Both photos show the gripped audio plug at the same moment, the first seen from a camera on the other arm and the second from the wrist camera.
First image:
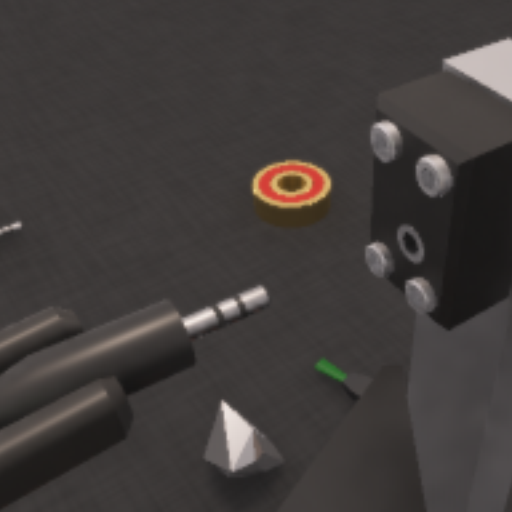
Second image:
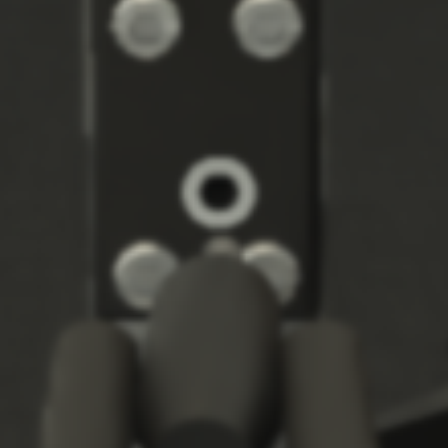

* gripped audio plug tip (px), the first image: (266, 295)
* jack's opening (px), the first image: (410, 243)
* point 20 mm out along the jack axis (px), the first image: (312, 290)
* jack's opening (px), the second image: (219, 192)
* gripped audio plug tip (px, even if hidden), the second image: (222, 255)
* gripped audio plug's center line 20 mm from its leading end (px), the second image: (213, 347)
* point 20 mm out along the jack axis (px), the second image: (220, 262)
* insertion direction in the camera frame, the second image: [0.00, -0.15, 0.99]
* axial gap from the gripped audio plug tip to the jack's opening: 28 mm
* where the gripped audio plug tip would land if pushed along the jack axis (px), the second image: (220, 157)
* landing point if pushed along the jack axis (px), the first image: (412, 228)

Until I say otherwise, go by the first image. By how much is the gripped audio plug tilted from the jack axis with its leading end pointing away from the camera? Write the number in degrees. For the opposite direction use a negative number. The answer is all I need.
-2

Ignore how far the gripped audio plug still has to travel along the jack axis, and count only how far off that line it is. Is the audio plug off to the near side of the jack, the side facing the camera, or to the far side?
near

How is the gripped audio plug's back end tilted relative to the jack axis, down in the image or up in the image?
up

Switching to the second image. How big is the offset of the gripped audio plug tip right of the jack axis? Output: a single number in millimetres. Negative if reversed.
0
